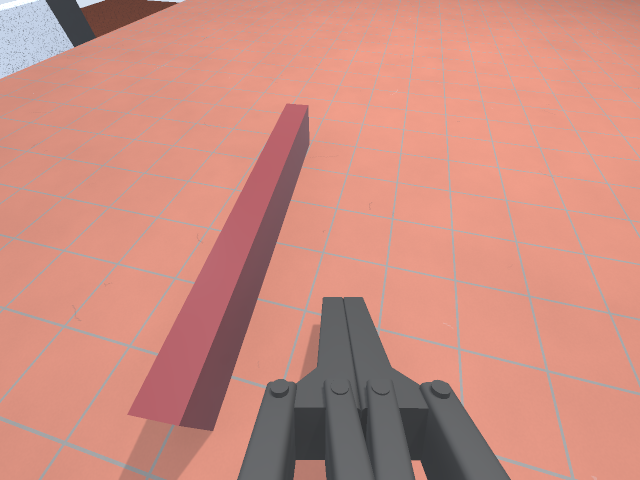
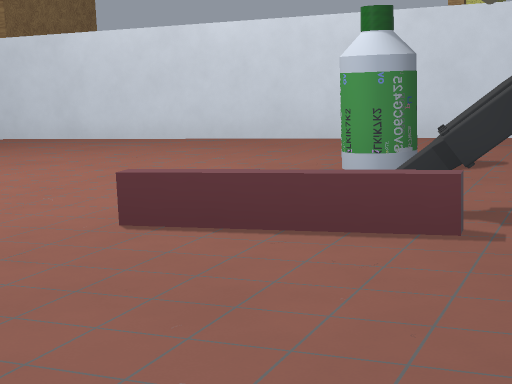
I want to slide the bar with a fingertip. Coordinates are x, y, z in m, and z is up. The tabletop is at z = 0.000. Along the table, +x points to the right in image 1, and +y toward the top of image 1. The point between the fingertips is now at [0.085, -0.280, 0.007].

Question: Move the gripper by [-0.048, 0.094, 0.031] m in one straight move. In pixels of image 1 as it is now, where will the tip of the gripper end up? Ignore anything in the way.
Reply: [255, 137]

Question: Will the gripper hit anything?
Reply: Yes.
